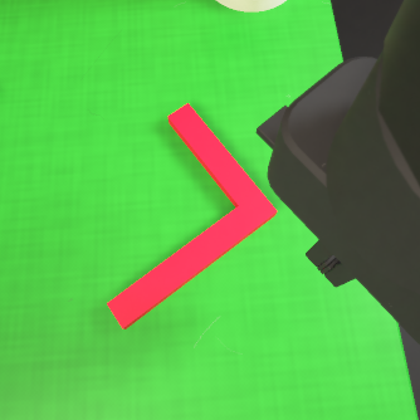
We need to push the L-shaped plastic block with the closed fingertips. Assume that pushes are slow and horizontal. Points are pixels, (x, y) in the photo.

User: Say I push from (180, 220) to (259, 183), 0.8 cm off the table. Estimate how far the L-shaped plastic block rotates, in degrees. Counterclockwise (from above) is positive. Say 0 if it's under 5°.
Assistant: 0
